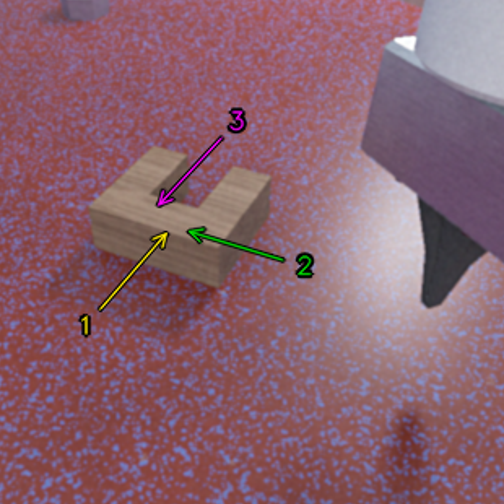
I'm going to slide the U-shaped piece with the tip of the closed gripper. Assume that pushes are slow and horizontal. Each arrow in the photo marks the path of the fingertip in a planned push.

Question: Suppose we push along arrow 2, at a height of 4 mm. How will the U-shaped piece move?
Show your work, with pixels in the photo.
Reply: The push goes from [282, 259] to [189, 231].
In the photo, it goes mostly left.
The center of mass is at [180, 215]. Projected to the push's height, it's at [180, 228].
The push's line passes through the center of mass.
Pushing left, through the center of mass, slides it with almost no turn.
Answer: It slides along with almost no turn.
